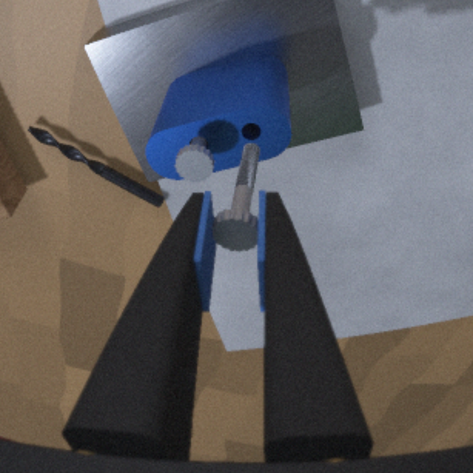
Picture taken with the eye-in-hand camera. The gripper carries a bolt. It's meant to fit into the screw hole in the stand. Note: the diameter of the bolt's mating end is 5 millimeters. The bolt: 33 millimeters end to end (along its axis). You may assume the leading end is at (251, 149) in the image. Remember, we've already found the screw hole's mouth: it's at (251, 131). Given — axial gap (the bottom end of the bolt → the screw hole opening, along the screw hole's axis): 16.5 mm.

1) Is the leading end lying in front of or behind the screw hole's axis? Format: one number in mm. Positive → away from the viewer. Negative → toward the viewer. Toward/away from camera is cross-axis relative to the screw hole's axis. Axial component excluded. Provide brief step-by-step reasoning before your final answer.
Leading end at (251, 149), screw hole at (251, 131)
Gap along the axis ≈ 16.5 mm
Pushed straight in, it lands at (253, 121)
Its miss has a component of 10.7 px toward the viewer
Scale that way ≈ 2.74 px/mm
Offset = 10.7 / 2.74 = 3.9 mm
Answer: -3.9

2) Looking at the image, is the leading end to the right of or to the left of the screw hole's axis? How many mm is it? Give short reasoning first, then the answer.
Leading end at (251, 149), screw hole at (251, 131)
Gap along the axis ≈ 16.5 mm
Pushed straight in, it lands at (253, 121)
Its miss has a component of 1.5 px to the right
Scale that way ≈ 3.16 px/mm
Offset = 1.5 / 3.16 = 0.5 mm
Answer: right, 0.5 mm

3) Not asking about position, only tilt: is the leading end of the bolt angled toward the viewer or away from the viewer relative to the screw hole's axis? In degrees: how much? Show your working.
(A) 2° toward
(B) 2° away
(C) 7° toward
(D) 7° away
Leading end at (251, 149)
30 mm back along its center line: (237, 225)
If it were straight, that would be at (247, 216)
The difference has a component of 10.7 px away from the viewer
At about 3.14 px/mm, that's 10.7 / 3.14 = 3.4 mm
Its tail end leans asin(3.4 / 30) = 7° that way, so its leading end points toward the viewer
Answer: C

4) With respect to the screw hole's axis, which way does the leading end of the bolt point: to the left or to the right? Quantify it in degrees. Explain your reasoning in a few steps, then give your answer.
Leading end at (251, 149)
30 mm back along its center line: (237, 225)
If it were straight, that would be at (247, 216)
The difference has a component of 10.0 px to the left
At about 4.12 px/mm, that's 10.0 / 4.12 = 2.4 mm
Its tail end leans asin(2.4 / 30) = 5° that way, so its leading end points to the right
Answer: right, 5°

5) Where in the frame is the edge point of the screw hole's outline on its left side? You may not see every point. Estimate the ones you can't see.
(241, 131)

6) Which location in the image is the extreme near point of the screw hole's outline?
(251, 123)

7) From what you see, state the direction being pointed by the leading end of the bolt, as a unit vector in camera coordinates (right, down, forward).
[0.06, -0.63, 0.78]

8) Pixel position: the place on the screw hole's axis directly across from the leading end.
(249, 160)
